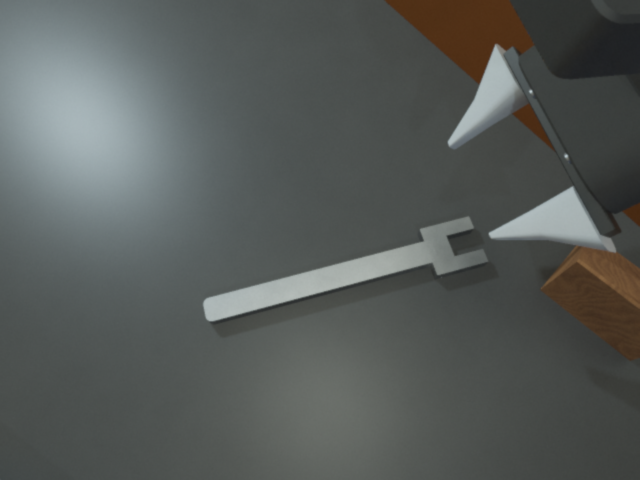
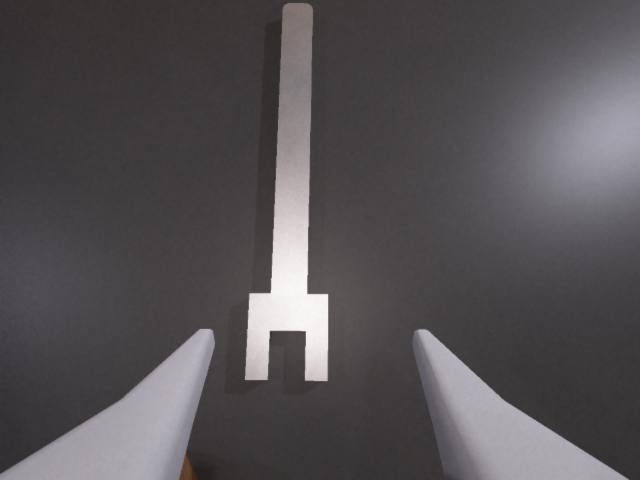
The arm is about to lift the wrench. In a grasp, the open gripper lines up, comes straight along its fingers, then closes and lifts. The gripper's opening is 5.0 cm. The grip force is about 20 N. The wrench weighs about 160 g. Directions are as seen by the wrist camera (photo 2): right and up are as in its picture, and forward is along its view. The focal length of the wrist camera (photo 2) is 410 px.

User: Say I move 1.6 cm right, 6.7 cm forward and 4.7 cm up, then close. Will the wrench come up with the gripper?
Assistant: No.
